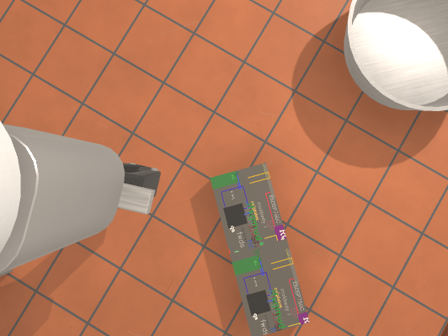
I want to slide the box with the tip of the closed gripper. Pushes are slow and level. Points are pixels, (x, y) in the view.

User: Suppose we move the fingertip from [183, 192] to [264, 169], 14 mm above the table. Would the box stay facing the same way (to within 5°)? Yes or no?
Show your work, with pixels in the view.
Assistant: In the view, it goes mostly right.
The center of mass is at [259, 246].
The push's line passes above the center of mass.
Pushing right, above the center of mass, turns it clockwise.
Answer: No
